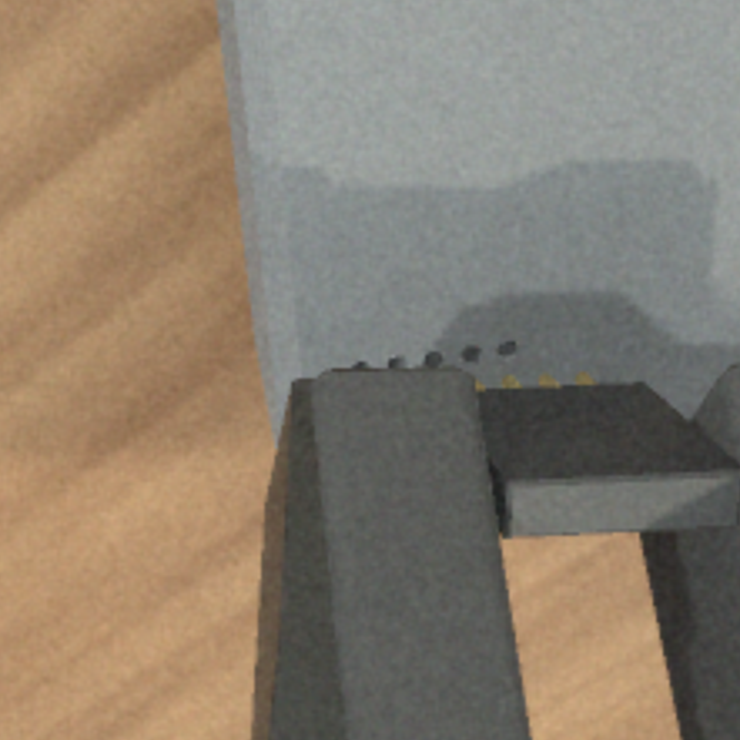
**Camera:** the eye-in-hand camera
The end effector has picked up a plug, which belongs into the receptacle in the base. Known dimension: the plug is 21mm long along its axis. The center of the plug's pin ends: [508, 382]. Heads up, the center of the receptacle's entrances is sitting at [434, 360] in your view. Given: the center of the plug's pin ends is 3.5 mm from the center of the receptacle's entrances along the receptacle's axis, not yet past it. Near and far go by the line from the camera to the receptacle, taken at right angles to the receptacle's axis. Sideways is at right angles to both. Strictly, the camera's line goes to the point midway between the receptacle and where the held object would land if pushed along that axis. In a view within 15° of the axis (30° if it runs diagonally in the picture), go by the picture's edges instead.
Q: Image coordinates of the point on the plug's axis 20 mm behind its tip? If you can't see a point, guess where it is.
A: [619, 499]
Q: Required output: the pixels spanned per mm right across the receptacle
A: 14.7
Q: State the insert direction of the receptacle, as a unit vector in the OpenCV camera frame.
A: [-0.02, -0.61, 0.79]
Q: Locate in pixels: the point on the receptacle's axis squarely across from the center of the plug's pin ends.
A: [444, 390]
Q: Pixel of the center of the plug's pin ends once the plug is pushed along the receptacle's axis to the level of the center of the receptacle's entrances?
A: [497, 352]
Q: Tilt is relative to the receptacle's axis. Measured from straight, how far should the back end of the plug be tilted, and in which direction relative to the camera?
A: 13.2°, away from the camera
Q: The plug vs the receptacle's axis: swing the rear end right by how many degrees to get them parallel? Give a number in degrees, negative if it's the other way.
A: -9.2
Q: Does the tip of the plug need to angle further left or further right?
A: Further right
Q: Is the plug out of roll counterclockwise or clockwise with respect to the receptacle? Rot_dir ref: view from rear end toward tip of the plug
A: clockwise
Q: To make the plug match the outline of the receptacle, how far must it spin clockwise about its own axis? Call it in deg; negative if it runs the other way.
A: -8.8
